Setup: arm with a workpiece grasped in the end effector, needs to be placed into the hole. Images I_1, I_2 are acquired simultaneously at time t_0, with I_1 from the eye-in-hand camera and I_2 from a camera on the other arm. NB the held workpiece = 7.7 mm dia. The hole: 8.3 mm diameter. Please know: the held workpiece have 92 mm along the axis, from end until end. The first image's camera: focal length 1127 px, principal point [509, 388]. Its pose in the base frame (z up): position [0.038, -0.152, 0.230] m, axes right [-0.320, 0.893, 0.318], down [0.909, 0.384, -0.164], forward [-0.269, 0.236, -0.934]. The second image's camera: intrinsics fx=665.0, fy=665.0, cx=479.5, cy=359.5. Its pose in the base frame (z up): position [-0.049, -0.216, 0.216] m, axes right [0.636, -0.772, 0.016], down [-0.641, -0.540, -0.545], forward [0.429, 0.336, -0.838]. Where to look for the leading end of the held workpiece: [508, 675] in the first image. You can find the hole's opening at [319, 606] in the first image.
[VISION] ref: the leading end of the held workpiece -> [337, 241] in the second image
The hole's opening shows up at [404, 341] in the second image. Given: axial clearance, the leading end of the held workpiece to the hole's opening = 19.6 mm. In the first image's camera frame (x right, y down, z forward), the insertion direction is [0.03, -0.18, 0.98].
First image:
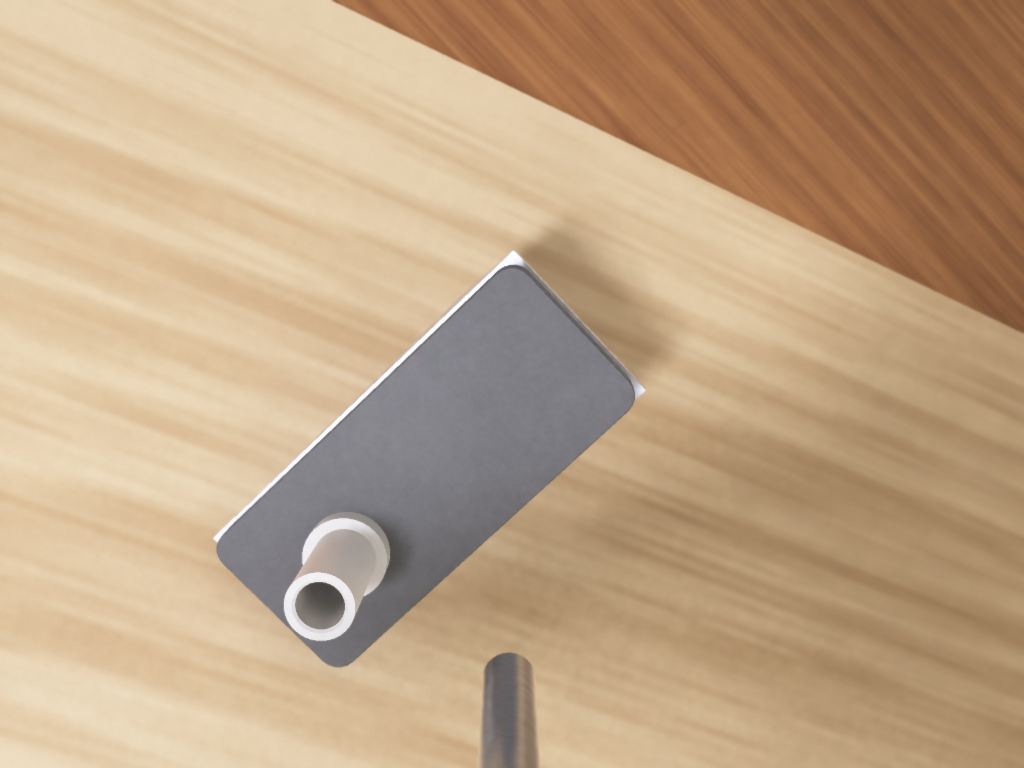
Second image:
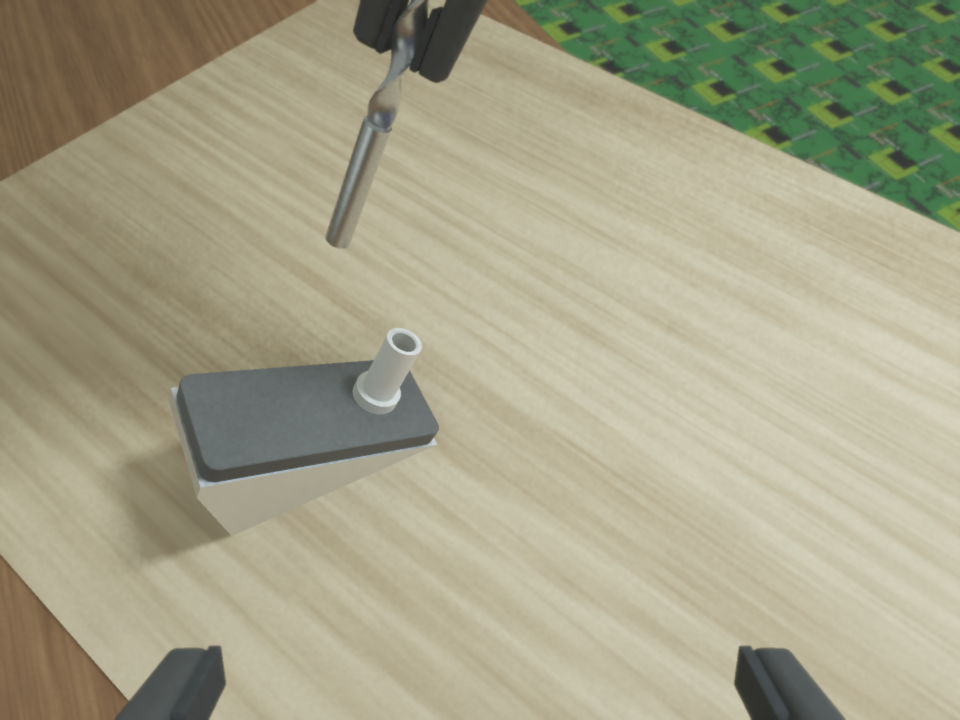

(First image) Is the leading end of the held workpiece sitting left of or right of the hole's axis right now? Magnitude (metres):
0.0313 m right
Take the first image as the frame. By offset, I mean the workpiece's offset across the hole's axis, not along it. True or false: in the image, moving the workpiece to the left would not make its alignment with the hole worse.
True
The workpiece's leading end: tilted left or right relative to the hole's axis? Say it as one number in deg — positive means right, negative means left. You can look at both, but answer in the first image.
-1
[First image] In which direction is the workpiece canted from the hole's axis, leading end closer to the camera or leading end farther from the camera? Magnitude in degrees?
3° farther
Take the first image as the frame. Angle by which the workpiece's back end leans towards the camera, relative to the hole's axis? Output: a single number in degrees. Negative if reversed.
3
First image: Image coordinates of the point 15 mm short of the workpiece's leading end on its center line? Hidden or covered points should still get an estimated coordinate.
[508, 718]
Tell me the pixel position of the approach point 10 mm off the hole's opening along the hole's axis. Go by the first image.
[307, 630]
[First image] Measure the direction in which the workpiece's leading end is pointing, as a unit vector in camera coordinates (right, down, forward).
[0.00, -0.13, 0.99]
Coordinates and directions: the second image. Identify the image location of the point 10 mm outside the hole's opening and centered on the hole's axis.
[416, 319]
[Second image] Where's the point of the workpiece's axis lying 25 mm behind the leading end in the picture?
[360, 173]
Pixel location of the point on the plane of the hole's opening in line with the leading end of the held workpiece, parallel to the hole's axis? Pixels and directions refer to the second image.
[318, 289]
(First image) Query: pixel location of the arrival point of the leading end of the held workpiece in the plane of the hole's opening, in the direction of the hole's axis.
[512, 624]
